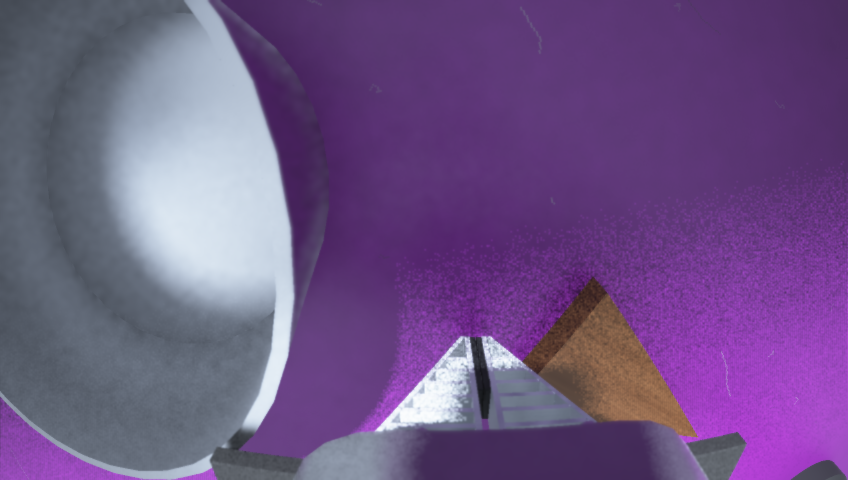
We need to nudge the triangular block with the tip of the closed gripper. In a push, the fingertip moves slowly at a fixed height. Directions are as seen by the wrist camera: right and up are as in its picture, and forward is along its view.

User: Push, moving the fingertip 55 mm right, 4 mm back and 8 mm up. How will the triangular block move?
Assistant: It slides, and turns clockwise by about 30° (seen from above).

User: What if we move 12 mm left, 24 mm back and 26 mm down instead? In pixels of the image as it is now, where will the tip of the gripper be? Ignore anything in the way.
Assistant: (442, 447)
